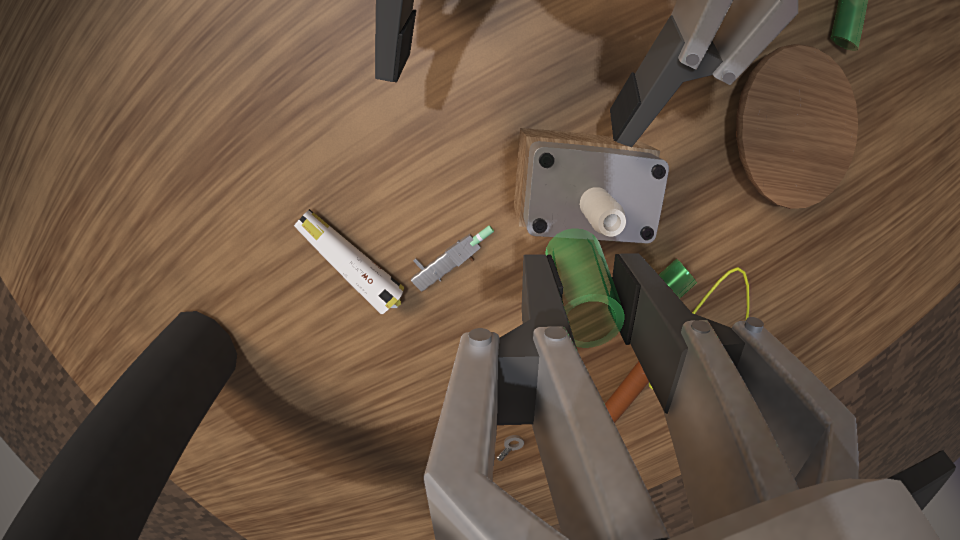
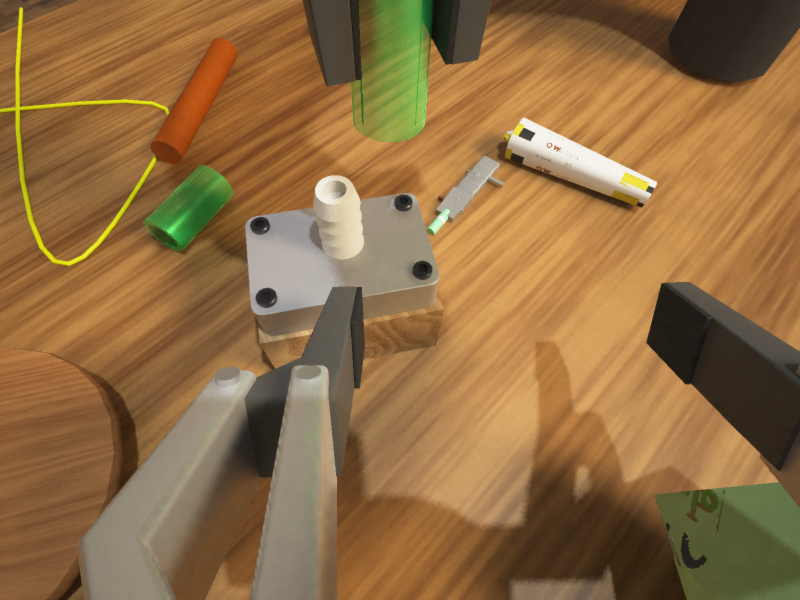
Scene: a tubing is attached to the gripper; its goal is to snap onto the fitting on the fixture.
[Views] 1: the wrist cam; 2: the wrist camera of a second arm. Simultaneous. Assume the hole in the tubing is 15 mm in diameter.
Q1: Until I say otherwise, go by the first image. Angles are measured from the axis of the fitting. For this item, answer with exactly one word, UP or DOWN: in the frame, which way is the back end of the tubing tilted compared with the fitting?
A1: DOWN

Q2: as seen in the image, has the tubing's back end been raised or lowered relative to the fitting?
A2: it's been lowered.

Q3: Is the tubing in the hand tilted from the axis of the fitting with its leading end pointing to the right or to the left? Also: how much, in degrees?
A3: right, 2.9 degrees

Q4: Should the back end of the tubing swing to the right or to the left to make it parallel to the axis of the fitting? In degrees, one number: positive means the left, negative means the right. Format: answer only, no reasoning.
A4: -2.9

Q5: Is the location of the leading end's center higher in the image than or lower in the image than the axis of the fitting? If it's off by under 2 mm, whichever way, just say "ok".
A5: lower
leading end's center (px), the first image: (573, 252)
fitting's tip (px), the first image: (612, 222)
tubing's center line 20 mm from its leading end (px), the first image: (581, 285)
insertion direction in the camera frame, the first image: [0.00, -0.44, 0.90]
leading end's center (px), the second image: (389, 121)
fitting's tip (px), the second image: (334, 189)
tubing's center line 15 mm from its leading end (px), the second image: (389, 67)
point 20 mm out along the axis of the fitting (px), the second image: (325, 136)
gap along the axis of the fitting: 15.8 mm
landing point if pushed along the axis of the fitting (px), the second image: (389, 163)
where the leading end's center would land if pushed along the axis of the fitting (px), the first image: (565, 236)

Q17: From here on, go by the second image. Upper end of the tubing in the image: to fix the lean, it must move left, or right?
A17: left

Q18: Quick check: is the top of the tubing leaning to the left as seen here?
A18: No.
